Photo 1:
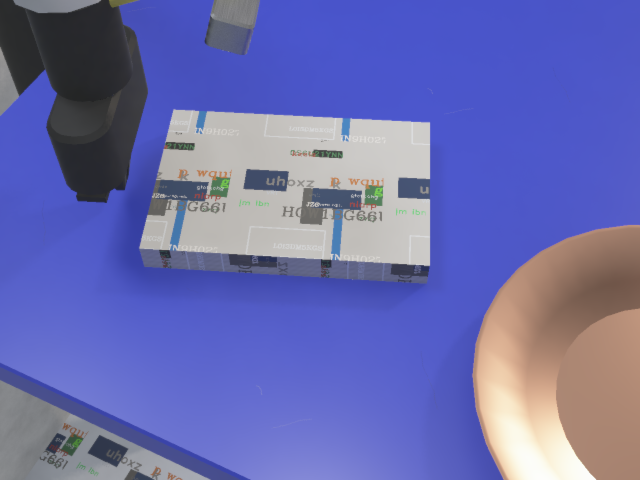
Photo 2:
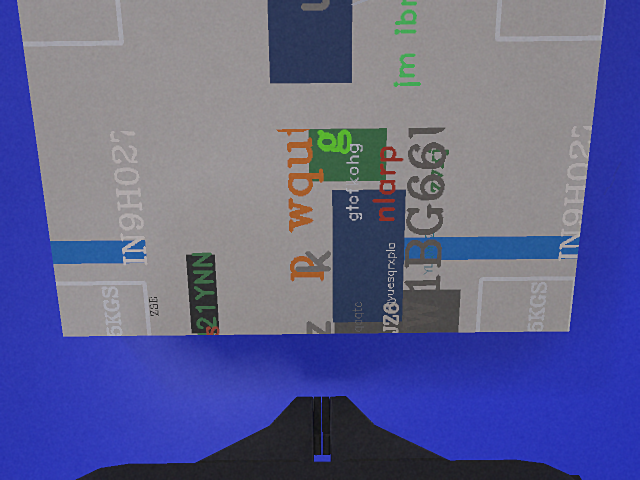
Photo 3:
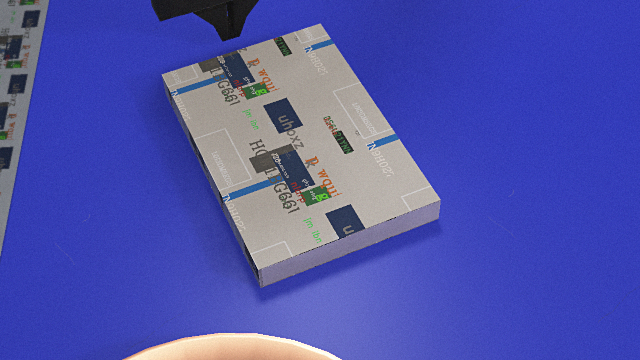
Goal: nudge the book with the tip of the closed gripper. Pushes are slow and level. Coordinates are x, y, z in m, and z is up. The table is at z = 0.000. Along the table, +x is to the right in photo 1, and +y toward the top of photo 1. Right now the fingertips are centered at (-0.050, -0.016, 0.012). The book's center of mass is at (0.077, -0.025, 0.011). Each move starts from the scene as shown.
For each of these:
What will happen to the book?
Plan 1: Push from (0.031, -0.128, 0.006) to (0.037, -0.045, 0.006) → It slides, and turns clockwise by about 20° (seen from above).
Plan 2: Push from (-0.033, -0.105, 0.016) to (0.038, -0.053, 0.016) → It slides, and turns clockwise by about 15° (seen from above).
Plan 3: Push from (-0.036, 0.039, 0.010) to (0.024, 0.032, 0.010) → It slides, and turns clockwise by about 10° (seen from above).
